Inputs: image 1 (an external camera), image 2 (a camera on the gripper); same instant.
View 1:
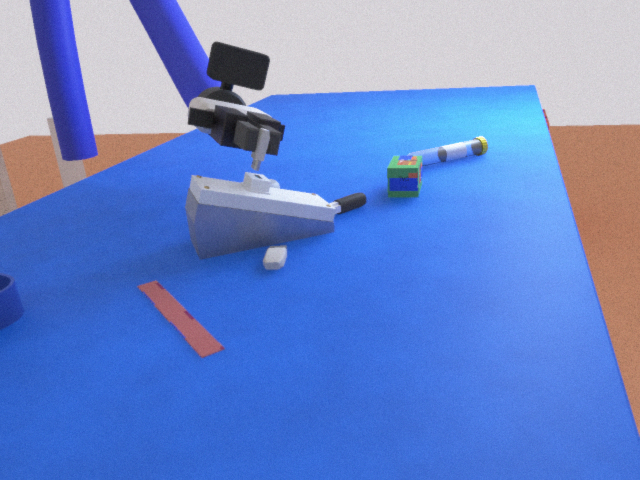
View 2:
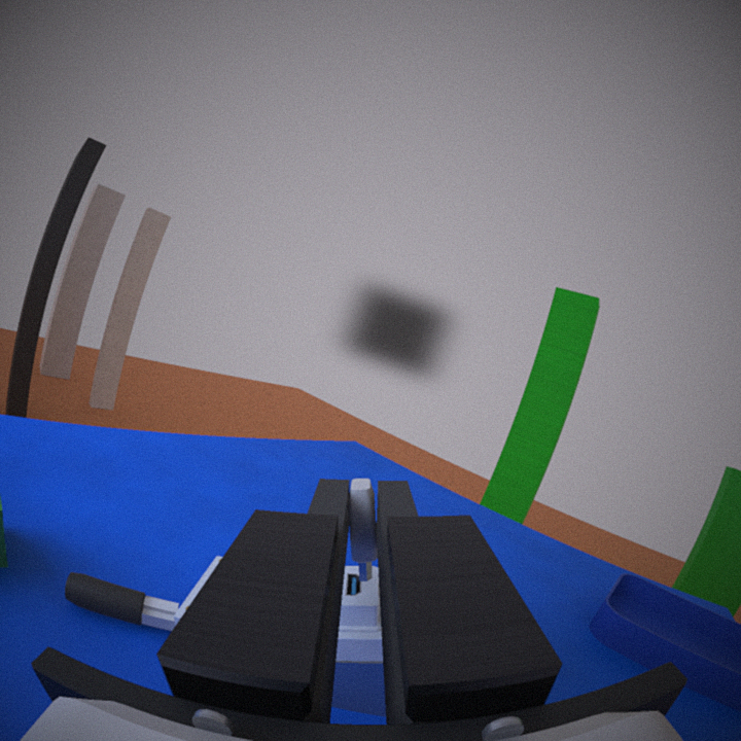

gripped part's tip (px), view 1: (254, 169)
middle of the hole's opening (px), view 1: (257, 176)
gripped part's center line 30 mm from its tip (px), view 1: (263, 135)
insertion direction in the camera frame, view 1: [-0.23, 0.94, 0.26]
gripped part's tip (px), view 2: (366, 571)
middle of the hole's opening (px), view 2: (353, 584)
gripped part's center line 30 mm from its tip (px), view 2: (361, 499)
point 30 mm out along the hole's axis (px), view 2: (353, 515)
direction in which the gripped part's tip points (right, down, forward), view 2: [0.05, 1.00, 0.05]
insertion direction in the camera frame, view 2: [-0.01, 1.00, 0.05]
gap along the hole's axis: 6.2 mm
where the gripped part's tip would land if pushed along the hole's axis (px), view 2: (365, 584)
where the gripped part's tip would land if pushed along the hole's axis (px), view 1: (253, 175)
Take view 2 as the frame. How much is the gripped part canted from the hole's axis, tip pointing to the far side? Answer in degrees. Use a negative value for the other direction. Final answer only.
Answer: 0
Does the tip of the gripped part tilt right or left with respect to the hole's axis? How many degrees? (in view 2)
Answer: right, 3°
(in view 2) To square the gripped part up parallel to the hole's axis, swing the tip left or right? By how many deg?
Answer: left, 3°
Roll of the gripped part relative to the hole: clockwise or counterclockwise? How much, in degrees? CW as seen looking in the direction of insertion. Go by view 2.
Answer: 0°
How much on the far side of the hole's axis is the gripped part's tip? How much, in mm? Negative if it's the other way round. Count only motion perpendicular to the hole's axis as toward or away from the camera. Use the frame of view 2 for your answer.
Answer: -0.3
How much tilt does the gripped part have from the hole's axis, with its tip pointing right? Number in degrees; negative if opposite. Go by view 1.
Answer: -3
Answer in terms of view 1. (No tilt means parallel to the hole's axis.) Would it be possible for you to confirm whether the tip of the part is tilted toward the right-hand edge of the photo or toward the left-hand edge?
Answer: It is tilted toward the left-hand edge.
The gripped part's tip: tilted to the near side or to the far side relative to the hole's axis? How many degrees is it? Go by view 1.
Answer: near side, 1°
